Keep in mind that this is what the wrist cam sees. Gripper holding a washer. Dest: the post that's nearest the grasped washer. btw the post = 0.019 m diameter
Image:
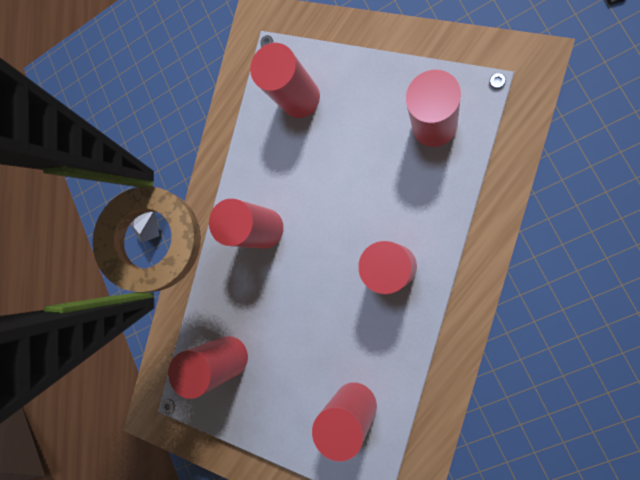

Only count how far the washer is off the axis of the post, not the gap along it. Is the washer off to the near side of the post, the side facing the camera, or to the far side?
far
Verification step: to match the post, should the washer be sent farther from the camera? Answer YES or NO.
NO
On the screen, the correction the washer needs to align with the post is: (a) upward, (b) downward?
(a) upward
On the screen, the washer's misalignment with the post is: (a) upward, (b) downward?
(b) downward
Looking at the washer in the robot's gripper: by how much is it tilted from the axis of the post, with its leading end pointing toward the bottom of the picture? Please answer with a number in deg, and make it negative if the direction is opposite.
5
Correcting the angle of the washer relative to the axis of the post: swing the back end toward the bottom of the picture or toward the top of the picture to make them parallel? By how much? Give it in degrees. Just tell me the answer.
down, 5°
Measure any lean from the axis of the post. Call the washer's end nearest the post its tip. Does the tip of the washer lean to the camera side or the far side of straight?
It leans to the far side, by 8°.
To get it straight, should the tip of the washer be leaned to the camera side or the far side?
Lean it 8° to the camera side.
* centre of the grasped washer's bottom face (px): (151, 240)
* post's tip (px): (230, 222)
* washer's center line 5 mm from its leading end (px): (144, 238)
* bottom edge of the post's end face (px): (227, 246)
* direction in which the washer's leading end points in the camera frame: [0.11, 0.12, 0.99]
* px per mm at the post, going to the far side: 2.3
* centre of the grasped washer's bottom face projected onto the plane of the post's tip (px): (198, 243)
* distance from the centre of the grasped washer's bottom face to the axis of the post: 0.016 m
